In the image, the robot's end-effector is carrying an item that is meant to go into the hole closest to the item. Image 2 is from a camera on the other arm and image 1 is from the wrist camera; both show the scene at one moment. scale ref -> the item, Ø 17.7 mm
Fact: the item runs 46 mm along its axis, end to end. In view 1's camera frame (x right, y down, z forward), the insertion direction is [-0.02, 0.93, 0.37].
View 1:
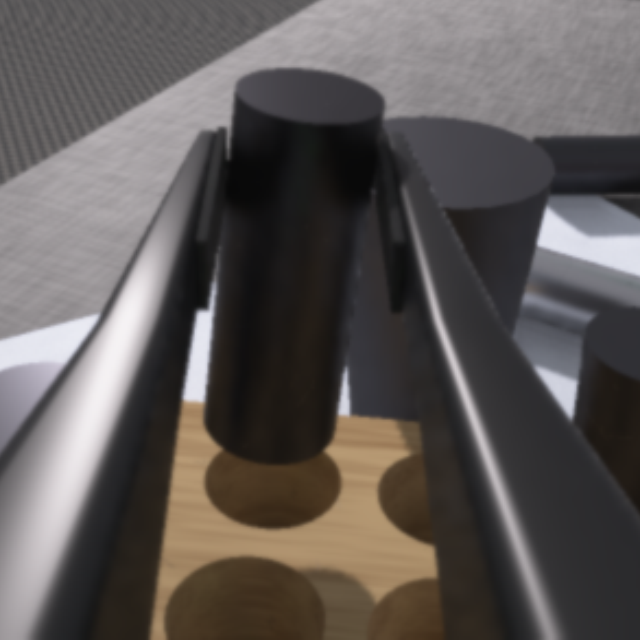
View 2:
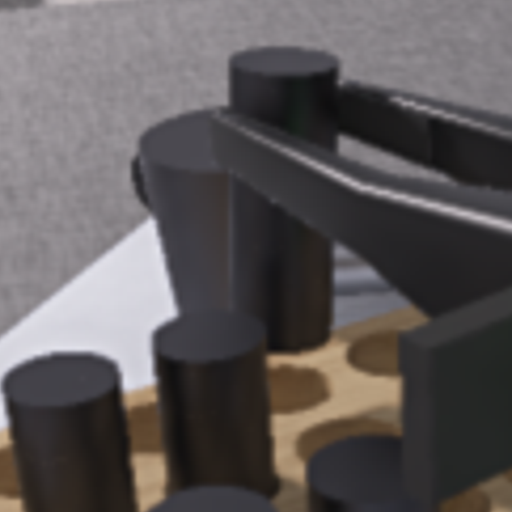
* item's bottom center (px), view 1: (269, 420)
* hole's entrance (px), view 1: (273, 479)
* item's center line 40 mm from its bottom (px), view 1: (304, 144)
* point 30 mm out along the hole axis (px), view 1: (276, 290)
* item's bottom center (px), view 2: (281, 335)
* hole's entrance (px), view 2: (281, 389)
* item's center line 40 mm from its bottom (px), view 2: (283, 100)
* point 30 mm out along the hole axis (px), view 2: (269, 228)
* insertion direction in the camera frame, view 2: [0.06, 0.83, 0.55]
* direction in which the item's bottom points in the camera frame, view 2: [-0.01, 0.86, 0.51]
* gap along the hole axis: 1.15 cm
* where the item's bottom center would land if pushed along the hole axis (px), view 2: (285, 394)
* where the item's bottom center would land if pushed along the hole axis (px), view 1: (268, 489)
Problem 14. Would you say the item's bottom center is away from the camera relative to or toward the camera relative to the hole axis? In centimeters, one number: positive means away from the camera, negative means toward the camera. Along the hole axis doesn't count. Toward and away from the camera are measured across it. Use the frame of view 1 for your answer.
-0.21
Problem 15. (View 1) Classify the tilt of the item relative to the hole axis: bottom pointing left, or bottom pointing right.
left
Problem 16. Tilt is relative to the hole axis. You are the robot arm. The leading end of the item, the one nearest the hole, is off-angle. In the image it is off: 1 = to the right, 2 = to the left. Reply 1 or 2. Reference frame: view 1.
2
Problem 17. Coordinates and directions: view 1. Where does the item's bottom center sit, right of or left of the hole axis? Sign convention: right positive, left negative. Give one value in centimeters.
-0.06
